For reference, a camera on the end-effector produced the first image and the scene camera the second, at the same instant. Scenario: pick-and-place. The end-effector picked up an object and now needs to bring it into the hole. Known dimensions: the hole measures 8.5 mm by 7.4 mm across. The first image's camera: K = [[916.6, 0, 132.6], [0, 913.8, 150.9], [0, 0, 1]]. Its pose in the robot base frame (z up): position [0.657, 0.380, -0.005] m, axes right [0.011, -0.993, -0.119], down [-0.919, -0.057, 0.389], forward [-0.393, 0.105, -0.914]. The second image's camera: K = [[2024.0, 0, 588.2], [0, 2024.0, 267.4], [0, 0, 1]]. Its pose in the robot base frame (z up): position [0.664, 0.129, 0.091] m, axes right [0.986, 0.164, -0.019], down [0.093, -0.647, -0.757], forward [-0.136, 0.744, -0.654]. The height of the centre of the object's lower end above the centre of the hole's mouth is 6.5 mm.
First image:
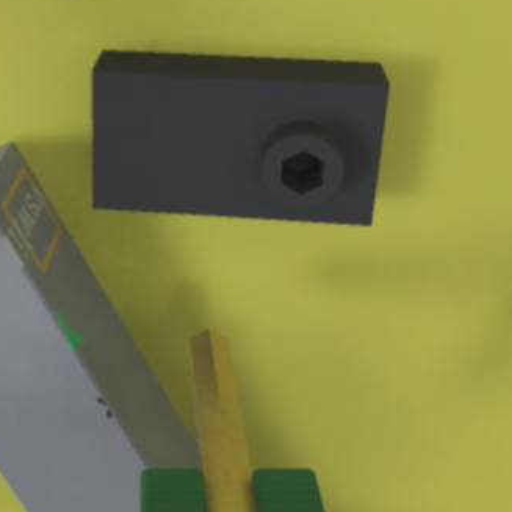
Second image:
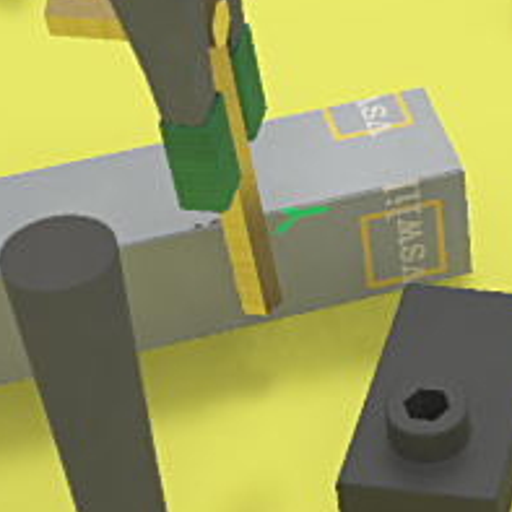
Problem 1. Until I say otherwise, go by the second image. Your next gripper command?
Tilt the object's rear end 2° to the right and 7° further from the camera, pivoting on its tip. Shift the object 26 mm to the right and 25 mm nearer to the camera. Then guide it straight in.

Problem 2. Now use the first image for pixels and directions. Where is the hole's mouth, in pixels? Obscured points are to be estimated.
[302, 172]

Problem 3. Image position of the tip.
[208, 345]

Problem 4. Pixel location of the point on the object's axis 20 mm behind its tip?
[217, 416]

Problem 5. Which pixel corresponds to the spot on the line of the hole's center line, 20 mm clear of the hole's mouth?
[309, 225]

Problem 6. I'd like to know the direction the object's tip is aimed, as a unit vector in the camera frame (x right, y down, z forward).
[0.00, -0.39, 0.92]

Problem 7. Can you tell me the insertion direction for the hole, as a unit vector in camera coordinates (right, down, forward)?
[0.12, -0.39, 0.91]

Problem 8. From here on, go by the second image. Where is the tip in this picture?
[260, 301]

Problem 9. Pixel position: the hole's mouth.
[426, 404]

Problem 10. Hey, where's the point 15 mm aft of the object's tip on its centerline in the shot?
[247, 243]

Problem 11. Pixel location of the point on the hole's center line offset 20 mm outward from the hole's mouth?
[418, 318]

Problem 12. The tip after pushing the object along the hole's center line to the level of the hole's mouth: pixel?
[265, 328]

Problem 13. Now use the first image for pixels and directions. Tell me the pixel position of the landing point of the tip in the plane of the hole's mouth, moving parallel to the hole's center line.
[210, 325]
